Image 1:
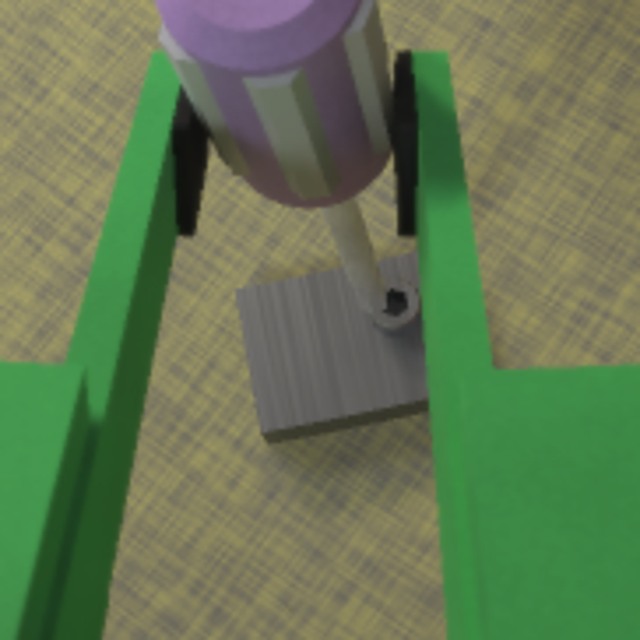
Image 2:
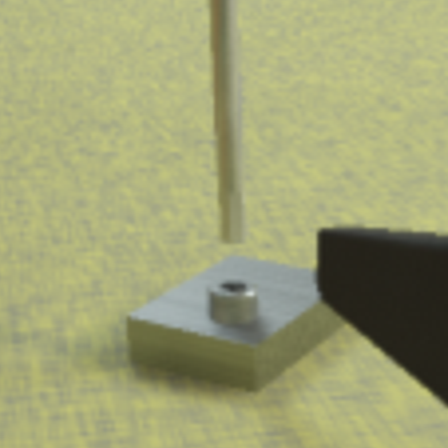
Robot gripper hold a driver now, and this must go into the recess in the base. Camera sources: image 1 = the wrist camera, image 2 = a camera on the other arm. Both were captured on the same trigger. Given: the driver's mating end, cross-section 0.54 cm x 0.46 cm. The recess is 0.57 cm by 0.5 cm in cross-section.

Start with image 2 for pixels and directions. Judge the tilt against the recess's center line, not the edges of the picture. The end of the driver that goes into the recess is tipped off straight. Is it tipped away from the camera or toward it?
toward

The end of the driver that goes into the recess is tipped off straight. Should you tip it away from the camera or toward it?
away

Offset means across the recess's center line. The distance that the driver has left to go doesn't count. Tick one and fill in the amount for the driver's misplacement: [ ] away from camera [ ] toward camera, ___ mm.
Away from camera, 3.8 mm

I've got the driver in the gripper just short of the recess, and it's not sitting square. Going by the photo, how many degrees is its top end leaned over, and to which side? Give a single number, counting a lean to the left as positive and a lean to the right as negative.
2°

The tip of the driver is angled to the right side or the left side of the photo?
It is angled to the right side.

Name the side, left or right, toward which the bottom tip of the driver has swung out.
right
